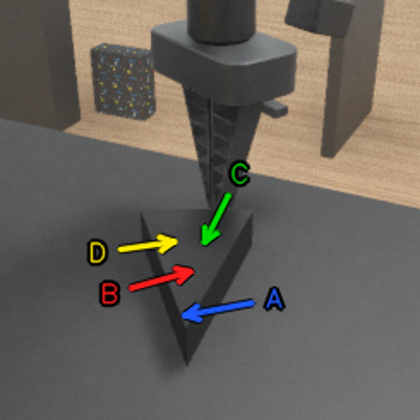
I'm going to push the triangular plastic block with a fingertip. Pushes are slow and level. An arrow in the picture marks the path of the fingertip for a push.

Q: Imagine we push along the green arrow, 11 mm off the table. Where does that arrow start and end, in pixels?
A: From (228, 195) to (204, 242)

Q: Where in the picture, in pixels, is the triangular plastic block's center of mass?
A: (193, 261)

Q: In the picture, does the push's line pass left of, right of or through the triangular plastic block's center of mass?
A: Through it

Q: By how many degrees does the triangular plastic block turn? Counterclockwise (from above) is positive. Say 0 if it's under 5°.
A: 0
